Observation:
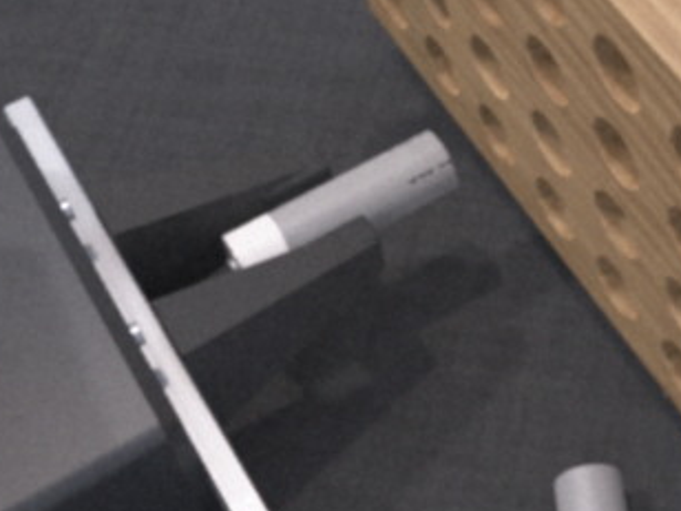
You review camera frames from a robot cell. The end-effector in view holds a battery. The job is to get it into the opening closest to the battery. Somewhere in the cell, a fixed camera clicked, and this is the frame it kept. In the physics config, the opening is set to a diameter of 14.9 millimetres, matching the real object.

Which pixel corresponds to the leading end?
(442,158)

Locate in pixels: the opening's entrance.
(495,134)

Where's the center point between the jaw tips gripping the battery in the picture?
(349,205)

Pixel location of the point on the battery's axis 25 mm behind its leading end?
(342,211)

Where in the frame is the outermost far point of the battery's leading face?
(436,162)

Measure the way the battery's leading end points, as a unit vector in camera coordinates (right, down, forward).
[0.82, -0.44, 0.38]

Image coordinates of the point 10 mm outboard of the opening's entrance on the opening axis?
(457,154)

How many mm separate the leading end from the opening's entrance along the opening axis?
14.0 mm

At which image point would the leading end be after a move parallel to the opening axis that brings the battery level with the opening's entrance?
(496,130)
